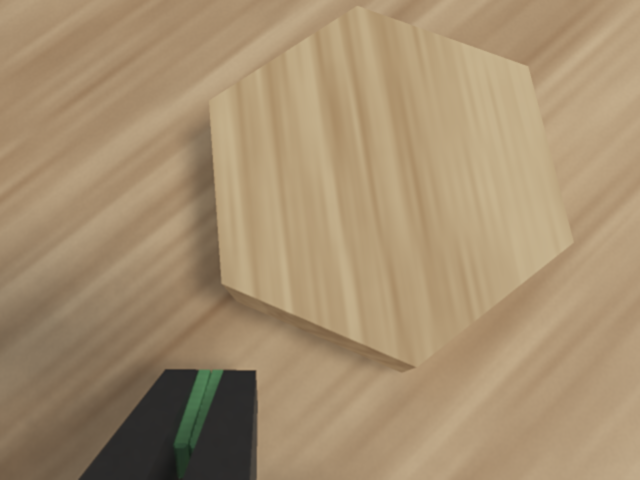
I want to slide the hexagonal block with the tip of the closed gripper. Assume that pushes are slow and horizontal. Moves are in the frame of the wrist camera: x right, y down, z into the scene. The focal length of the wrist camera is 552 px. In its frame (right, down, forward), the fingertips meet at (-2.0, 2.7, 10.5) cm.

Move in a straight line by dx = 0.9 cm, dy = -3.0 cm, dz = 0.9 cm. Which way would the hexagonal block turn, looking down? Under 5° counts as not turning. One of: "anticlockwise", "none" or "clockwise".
clockwise

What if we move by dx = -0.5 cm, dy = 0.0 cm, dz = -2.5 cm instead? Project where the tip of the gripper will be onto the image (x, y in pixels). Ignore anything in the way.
(144, 427)

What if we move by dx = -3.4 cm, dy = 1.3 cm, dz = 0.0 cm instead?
(35, 451)
